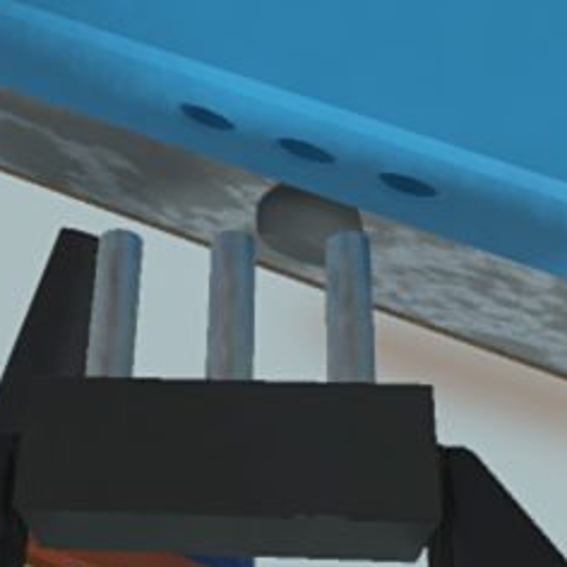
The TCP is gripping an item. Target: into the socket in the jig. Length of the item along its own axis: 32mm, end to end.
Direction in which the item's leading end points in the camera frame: [0.06, -0.89, 0.44]
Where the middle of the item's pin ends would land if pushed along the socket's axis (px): [278, 126]
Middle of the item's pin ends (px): [233, 242]
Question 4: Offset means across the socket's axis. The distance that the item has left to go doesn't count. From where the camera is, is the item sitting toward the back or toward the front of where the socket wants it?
front
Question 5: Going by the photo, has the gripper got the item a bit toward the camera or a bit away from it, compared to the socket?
A bit toward the camera, 5.6 mm.
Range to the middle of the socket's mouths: 11.6 cm
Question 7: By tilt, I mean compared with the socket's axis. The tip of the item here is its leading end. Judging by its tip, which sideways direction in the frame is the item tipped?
Left
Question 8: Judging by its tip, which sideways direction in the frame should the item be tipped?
Right
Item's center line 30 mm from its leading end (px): [225, 513]
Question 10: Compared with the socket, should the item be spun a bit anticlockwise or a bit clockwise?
clockwise
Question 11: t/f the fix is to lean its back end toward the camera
false
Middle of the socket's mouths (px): [304, 155]
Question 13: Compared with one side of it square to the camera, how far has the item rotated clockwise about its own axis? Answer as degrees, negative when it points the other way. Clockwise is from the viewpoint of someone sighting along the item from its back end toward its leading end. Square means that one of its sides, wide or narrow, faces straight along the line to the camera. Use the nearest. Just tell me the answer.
-1
